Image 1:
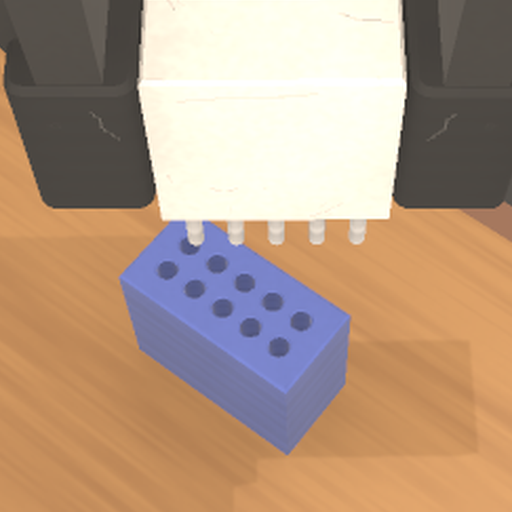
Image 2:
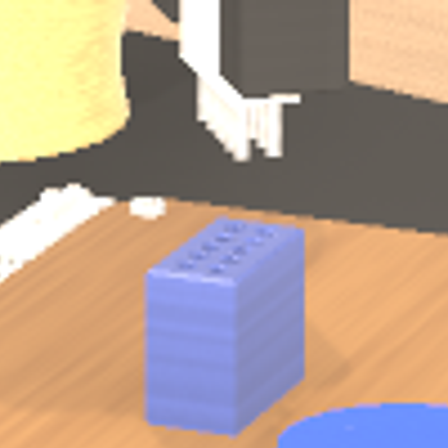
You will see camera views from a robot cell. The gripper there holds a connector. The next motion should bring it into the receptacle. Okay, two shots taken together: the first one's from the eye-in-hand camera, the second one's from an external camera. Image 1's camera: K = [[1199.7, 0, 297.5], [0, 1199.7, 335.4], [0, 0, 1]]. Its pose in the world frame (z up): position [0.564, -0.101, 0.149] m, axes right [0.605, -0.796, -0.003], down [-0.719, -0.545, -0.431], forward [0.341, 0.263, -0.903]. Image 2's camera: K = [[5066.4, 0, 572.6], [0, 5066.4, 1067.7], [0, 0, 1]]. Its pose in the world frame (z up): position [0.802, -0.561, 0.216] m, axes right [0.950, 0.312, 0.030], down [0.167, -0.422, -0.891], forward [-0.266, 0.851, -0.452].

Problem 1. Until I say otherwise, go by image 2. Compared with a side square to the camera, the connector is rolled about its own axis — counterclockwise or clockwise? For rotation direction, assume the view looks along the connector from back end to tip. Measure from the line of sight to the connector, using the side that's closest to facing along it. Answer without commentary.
Counterclockwise
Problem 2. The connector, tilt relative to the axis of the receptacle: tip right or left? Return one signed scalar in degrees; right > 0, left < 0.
-1
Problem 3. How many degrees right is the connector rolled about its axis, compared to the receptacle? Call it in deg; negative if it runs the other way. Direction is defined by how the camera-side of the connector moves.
38
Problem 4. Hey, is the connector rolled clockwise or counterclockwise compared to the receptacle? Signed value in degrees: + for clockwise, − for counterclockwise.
-38
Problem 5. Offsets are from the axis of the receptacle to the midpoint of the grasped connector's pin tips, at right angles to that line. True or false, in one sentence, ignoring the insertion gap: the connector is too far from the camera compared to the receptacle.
False, it is not too far from the camera.
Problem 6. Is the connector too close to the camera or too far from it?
Too close
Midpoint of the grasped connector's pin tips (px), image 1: [276, 221]
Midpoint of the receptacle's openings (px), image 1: [233, 294]
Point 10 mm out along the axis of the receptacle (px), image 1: [227, 243]
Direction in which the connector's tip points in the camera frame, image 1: [0.00, 0.45, 0.89]
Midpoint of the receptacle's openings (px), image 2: [226, 248]
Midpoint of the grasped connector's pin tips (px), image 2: [238, 137]
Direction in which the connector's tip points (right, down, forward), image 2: [-0.05, 0.89, 0.45]
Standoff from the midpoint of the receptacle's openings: 13.7 mm
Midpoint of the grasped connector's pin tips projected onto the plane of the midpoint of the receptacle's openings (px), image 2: [238, 260]
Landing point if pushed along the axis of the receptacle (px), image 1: [279, 293]
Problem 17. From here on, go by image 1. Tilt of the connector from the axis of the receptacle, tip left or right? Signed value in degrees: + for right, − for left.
0
